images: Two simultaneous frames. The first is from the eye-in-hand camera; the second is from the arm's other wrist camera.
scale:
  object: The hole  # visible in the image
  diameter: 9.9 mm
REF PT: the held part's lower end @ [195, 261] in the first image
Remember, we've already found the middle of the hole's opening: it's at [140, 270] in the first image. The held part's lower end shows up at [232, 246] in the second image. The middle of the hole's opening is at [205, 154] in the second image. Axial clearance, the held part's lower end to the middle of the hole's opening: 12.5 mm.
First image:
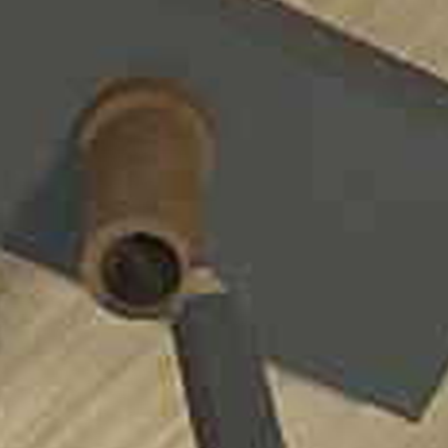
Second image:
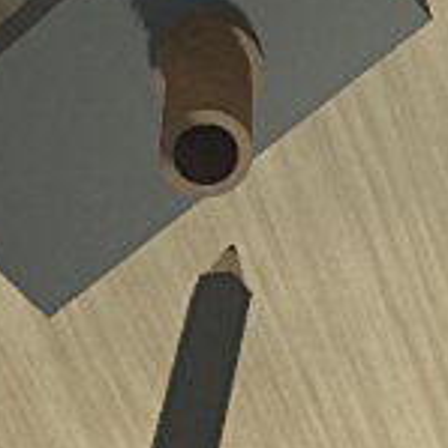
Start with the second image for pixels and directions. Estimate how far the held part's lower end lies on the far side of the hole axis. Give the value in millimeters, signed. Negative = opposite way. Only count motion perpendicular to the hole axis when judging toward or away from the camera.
9.0
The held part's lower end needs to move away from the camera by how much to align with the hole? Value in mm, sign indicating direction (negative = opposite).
-9.0
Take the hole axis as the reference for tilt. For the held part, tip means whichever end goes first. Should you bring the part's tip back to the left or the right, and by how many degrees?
The left, 6.6°
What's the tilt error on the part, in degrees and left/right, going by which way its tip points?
6.6° right
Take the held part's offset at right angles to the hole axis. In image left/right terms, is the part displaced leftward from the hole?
No
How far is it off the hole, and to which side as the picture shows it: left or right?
4.1 mm to the right
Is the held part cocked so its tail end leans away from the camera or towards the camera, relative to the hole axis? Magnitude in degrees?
Away, 5.1°
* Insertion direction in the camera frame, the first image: [-0.10, -0.53, 0.85]
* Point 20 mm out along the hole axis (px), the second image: [203, 211]
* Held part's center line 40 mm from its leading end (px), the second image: [194, 408]
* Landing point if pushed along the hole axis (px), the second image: [232, 210]
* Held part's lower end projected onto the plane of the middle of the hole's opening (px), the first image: [195, 214]
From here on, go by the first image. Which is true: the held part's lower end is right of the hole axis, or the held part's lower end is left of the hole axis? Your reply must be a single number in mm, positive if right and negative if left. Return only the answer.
6.3
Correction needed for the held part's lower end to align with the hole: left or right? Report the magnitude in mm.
Left, 6.3 mm
